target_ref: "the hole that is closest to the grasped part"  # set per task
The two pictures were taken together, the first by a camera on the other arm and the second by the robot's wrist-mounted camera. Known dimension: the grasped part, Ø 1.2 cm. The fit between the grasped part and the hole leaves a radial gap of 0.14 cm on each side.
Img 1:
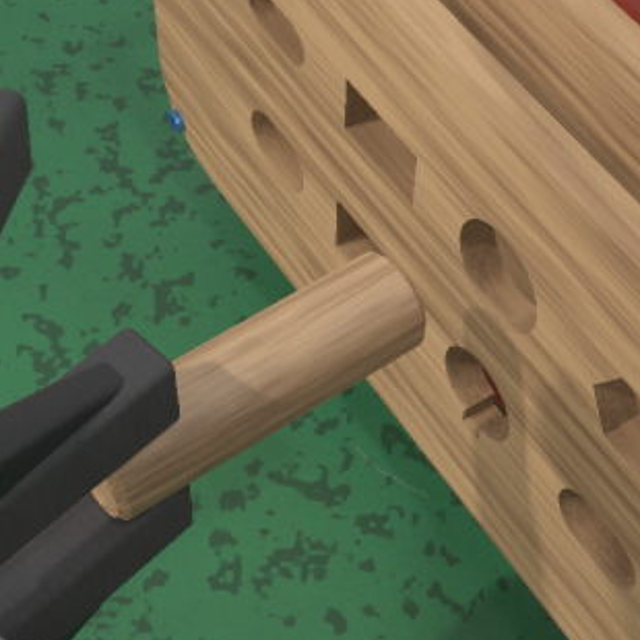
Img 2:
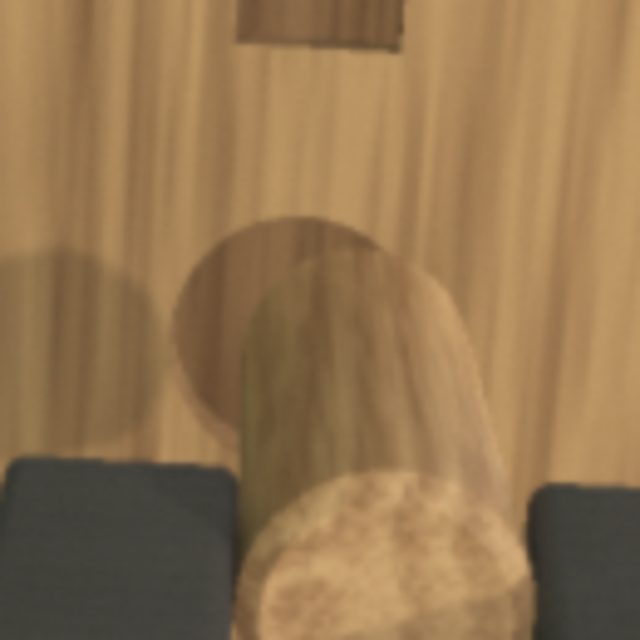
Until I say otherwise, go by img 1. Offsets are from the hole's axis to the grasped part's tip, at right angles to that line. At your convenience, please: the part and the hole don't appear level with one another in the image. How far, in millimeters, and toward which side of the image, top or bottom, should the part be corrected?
Toward the bottom, 3.4 mm
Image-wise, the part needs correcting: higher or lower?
Lower
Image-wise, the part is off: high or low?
High
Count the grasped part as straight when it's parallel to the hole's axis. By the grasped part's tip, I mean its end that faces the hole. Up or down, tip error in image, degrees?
Up 2°
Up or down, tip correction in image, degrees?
Down 2°
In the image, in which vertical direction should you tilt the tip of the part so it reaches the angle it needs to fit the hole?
Down
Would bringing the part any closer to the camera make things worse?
Yes
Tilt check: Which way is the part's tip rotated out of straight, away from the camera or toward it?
The tip is rotated 3° away from the camera.
